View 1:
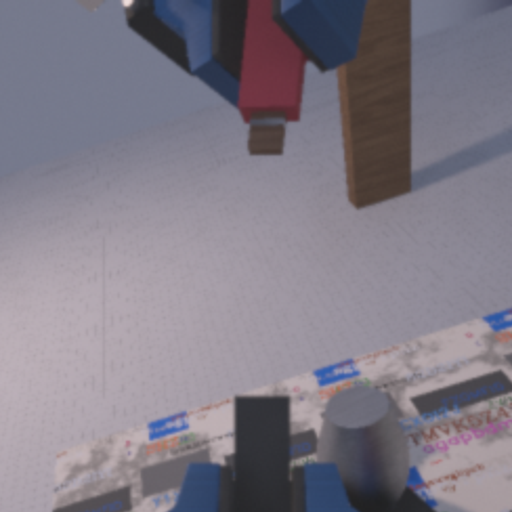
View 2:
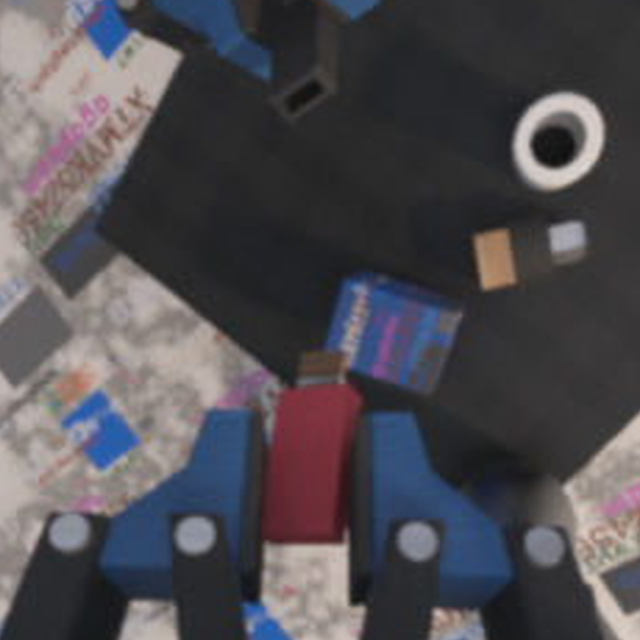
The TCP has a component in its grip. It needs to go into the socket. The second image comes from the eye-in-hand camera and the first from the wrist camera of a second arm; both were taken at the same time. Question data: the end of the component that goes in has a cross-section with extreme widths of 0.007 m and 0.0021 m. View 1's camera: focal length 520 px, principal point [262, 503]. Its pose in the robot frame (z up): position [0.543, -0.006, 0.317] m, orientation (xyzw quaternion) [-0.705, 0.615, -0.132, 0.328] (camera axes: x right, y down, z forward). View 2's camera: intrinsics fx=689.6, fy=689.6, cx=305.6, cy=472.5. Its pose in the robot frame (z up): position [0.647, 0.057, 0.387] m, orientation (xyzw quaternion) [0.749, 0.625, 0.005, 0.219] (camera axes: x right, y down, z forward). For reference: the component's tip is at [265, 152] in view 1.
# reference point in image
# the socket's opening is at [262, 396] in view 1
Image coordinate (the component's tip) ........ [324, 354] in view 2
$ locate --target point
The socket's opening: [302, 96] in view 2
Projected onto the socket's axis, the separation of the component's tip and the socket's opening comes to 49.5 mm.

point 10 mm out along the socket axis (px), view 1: [262, 343]
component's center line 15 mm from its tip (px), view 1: [273, 72]
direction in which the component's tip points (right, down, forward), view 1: [-0.11, 0.99, 0.10]
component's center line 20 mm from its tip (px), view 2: [309, 473]
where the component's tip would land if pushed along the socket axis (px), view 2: [328, 133]
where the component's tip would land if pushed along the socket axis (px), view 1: [264, 401]
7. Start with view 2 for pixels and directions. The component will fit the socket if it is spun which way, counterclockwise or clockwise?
counterclockwise
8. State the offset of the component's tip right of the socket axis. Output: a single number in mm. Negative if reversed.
5.1
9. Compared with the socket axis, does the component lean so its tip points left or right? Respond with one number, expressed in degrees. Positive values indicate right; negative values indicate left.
5
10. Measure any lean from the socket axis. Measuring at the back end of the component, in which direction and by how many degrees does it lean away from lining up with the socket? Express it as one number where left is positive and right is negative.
+5°
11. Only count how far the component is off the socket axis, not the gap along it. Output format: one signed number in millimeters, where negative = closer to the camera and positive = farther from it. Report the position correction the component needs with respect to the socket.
-7.2
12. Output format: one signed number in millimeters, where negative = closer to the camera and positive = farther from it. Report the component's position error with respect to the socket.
7.2
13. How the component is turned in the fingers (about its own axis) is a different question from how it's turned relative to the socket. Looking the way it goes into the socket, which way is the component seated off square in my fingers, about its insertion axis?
Counterclockwise
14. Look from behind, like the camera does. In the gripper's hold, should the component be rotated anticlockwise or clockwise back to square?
It should be rotated clockwise by 25 degrees.
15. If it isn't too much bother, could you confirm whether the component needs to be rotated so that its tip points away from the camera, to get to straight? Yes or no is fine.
Yes
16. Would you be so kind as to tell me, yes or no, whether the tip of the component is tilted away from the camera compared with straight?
No
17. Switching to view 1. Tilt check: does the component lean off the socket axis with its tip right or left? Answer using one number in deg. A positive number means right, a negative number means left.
-6
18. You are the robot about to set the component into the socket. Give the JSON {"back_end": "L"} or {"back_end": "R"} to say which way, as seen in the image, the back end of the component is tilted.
{"back_end": "R"}
